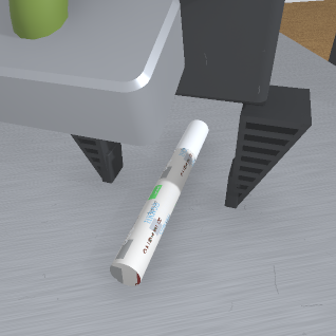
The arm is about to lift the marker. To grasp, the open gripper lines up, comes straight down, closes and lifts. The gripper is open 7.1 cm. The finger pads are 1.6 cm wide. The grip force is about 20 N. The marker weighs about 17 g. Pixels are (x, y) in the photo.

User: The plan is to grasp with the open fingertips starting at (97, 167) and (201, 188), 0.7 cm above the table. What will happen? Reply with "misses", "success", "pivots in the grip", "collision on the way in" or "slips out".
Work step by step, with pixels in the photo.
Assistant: Way in: clear.
The fingers overlap it by 0.9 cm from their tips.
Width at the pads: 1.5 cm
Once gripped, the pads press on it head-on.
Weight: about 17 g
Center of mass: (170, 183), 0.3 cm horizontally from the middle of where it's gripped
The pads can hold that.
Answer: success
